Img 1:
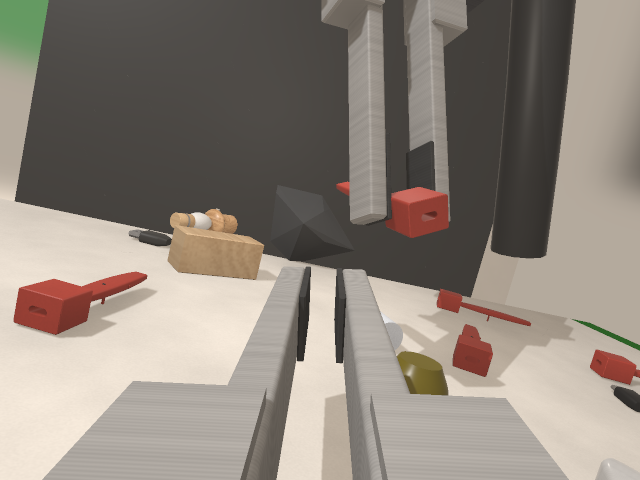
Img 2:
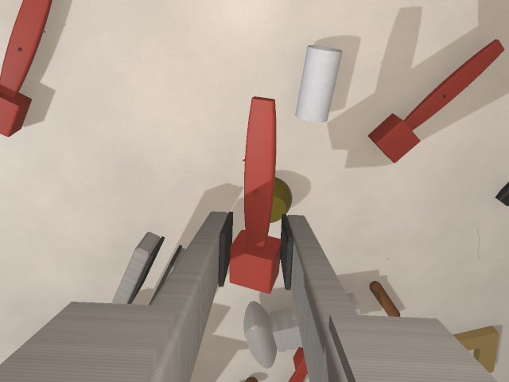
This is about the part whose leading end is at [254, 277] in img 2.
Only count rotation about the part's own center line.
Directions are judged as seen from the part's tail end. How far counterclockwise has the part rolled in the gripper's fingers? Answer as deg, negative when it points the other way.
-17.6
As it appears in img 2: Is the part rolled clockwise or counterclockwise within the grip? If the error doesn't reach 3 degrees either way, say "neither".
clockwise
